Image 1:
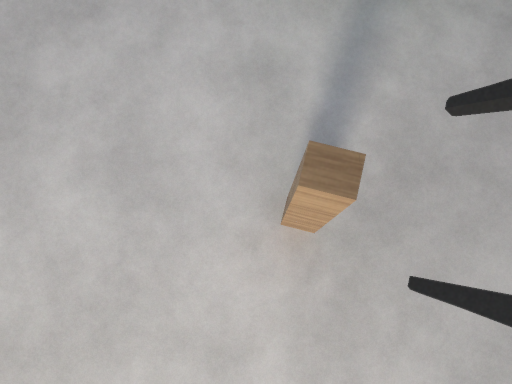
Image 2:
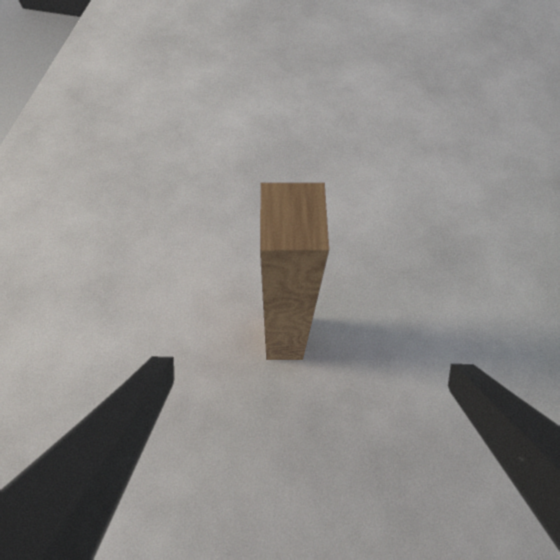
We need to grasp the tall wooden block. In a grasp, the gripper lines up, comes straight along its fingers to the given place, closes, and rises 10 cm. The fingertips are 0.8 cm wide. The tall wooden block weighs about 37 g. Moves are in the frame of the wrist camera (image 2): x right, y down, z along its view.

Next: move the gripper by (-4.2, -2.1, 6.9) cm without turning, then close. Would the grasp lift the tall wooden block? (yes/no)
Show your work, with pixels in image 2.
Open fingertips: (118, 288) and (293, 293)
Their height above the table: 5.9 cm
Way in: a finger hits the tall wooden block at (295, 304).
Answer: no

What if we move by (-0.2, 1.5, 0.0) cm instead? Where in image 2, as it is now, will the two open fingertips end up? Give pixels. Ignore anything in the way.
(167, 423) and (442, 429)

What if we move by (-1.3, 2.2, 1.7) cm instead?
(147, 425) and (387, 431)
